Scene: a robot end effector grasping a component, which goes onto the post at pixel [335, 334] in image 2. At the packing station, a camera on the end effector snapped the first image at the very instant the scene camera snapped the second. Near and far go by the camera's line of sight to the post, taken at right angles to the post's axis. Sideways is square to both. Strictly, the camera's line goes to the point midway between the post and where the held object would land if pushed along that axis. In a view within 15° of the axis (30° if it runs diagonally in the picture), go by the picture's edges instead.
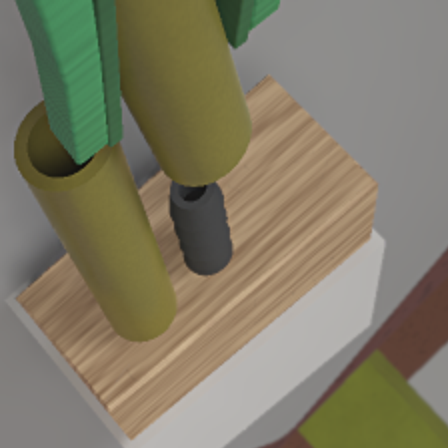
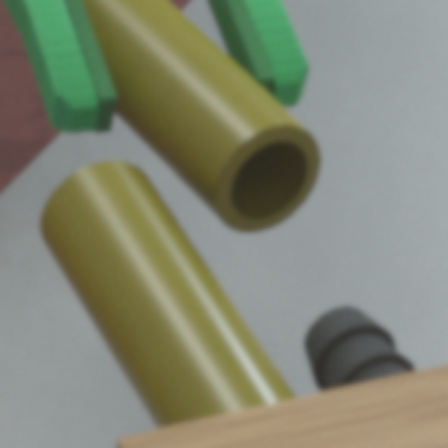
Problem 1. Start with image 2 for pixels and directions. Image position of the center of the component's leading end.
[269, 180]
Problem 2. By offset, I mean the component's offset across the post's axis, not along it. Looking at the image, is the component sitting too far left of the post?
No
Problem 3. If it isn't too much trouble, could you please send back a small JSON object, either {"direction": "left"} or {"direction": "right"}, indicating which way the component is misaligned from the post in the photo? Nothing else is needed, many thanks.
{"direction": "right"}
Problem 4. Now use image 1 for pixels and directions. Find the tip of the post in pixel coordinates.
[192, 187]
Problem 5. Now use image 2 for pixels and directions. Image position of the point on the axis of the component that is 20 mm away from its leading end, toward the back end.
[188, 101]
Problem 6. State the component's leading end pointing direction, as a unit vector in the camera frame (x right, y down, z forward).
[0.50, 0.47, -0.73]
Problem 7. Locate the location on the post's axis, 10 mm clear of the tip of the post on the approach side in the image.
[301, 285]
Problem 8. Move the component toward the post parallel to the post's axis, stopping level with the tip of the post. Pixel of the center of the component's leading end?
[342, 281]
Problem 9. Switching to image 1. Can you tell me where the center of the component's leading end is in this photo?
[203, 138]
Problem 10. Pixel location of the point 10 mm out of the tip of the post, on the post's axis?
[183, 152]
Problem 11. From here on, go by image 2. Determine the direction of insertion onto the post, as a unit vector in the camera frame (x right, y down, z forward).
[0.38, 0.53, -0.76]
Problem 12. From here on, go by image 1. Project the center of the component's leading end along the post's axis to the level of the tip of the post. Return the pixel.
[219, 216]
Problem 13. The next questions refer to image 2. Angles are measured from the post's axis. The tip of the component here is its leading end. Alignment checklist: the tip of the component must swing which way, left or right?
left
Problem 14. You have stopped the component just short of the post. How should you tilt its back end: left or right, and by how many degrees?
Right, 7.3°
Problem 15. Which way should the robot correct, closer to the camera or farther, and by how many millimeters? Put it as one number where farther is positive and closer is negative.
+7 mm
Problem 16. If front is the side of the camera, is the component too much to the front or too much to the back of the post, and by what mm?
Too much to the front, 7 mm.
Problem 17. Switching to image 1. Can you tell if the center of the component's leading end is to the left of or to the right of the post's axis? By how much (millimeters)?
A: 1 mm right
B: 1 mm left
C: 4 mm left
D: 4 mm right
D
